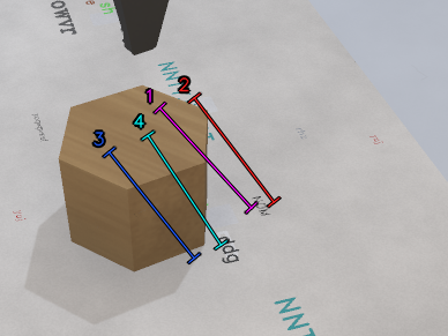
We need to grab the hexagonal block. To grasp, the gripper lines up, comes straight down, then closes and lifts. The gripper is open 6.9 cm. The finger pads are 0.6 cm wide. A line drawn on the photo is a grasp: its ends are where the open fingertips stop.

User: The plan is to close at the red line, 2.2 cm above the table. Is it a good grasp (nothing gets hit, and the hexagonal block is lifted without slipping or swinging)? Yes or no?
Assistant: No
